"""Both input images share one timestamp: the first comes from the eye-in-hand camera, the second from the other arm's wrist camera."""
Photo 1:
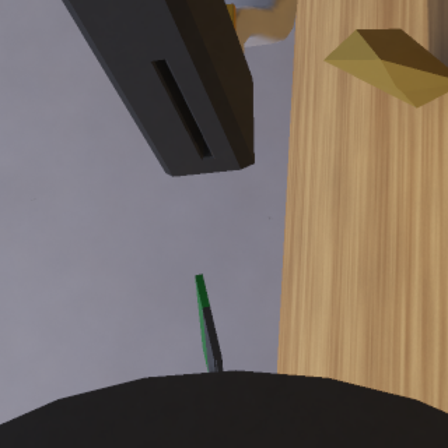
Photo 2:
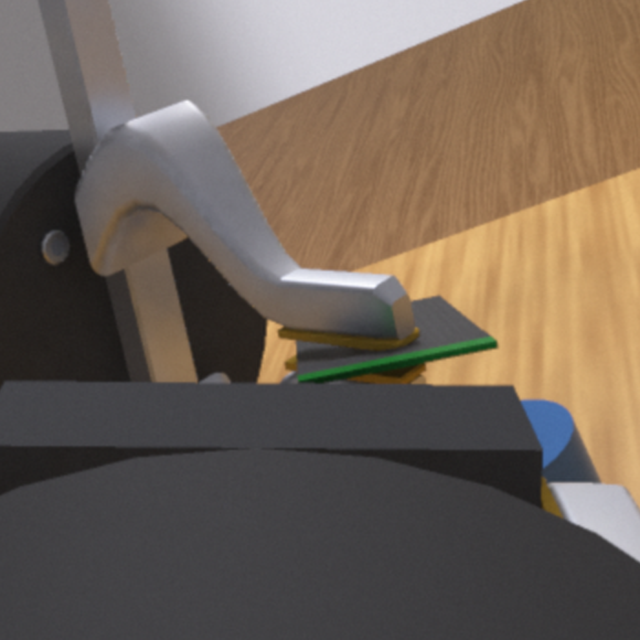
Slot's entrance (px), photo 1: (185, 114)
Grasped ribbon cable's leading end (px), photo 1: (202, 314)
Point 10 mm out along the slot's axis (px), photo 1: (184, 184)
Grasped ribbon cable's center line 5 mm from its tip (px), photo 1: (211, 352)
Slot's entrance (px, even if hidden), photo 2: (325, 450)
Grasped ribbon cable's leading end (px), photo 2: (398, 364)
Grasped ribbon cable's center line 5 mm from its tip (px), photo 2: (394, 358)
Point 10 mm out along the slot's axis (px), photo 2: (322, 409)
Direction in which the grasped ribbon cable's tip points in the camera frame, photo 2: [-0.02, -0.02, -1.00]
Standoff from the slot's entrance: 23.4 mm
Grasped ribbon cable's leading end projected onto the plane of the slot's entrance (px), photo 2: (419, 452)
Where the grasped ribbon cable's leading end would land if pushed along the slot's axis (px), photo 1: (204, 148)
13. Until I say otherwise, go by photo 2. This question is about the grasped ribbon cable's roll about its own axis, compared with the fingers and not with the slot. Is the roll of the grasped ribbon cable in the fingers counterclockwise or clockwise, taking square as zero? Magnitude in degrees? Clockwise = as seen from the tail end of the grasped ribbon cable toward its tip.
0 degrees
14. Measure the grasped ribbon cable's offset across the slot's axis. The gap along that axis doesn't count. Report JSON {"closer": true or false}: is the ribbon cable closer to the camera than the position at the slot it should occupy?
{"closer": false}
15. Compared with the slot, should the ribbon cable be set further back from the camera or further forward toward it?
Further forward
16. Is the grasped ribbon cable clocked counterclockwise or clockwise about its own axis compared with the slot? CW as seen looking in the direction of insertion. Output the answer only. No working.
Clockwise
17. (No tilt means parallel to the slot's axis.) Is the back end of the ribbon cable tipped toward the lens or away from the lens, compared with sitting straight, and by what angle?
Away from the lens, 13°
